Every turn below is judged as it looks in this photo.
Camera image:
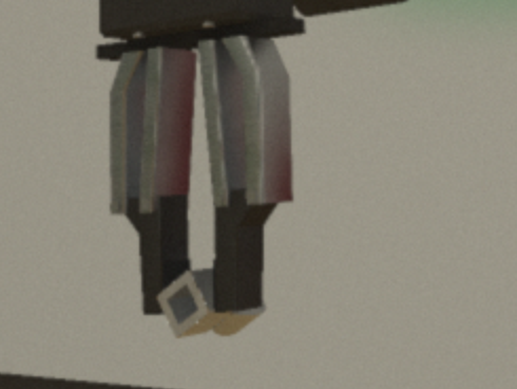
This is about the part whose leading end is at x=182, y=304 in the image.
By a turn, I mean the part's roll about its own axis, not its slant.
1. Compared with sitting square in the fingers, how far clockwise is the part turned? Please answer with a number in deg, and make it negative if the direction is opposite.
-30
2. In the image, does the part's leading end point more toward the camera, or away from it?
toward
